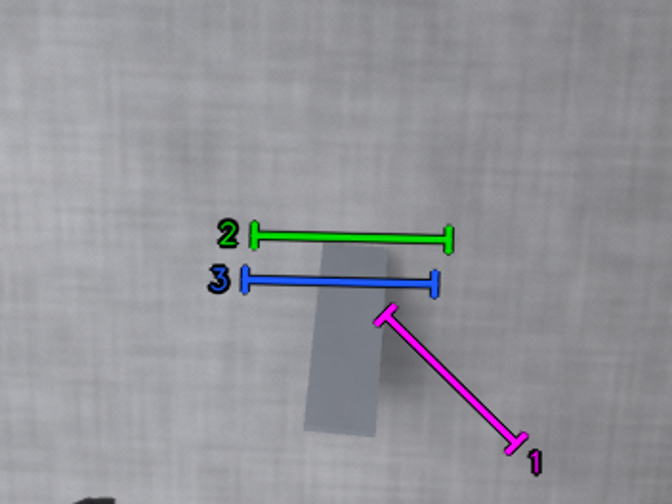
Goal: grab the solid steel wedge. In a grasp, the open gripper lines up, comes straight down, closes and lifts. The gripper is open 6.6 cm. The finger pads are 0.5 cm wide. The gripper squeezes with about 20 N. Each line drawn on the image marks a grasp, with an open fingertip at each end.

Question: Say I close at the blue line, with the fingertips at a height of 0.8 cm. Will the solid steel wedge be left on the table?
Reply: No
